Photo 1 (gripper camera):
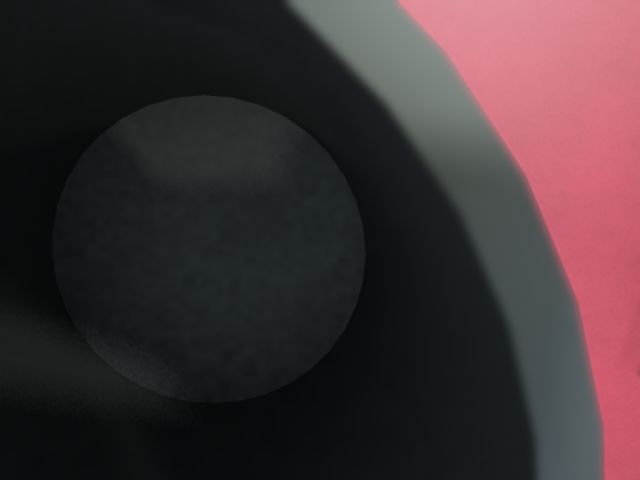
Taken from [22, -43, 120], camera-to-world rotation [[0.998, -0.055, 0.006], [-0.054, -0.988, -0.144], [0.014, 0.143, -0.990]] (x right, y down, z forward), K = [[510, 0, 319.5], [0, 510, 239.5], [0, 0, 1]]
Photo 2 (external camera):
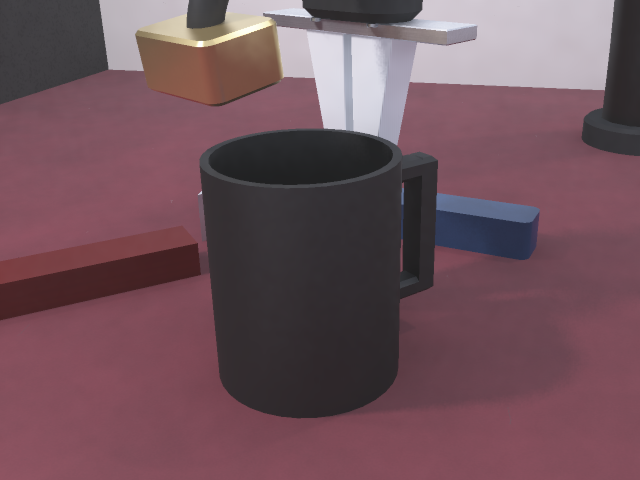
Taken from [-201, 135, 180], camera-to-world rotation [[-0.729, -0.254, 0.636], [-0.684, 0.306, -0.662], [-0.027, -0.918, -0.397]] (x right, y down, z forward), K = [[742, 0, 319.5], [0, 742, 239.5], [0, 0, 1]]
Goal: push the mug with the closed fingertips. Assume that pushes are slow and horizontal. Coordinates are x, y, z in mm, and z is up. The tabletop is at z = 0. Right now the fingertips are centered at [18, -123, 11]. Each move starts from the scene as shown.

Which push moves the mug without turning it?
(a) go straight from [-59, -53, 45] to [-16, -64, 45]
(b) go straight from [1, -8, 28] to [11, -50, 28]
(a)

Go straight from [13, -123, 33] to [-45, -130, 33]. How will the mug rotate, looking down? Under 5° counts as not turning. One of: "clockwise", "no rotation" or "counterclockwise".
clockwise

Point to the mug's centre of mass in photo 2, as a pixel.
[317, 275]

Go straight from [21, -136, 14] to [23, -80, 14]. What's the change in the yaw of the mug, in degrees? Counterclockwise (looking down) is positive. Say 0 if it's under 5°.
15

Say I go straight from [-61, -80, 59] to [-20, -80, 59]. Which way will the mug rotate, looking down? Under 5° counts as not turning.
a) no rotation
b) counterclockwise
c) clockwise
b

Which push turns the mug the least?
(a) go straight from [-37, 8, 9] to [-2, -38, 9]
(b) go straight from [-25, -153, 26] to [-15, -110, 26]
(b)
